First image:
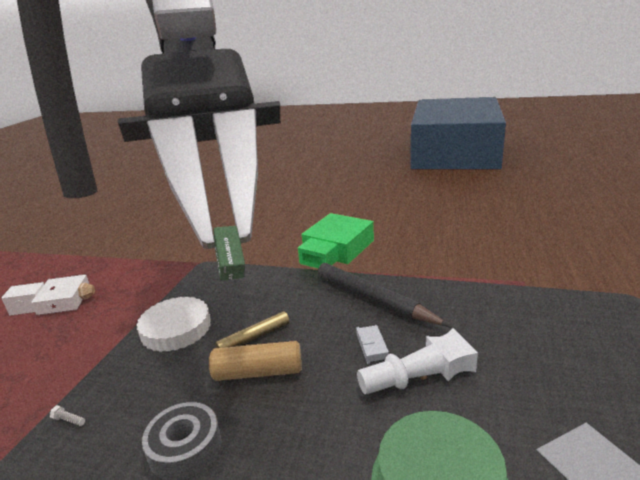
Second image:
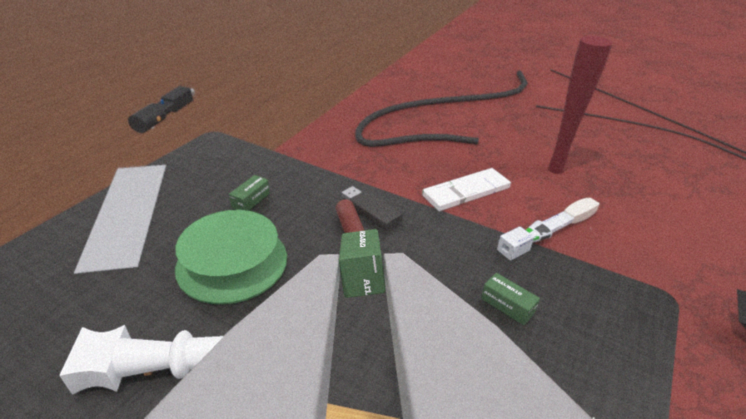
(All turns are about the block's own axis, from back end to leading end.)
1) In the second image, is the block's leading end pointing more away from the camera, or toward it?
away

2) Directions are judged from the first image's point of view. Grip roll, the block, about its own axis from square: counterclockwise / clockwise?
clockwise
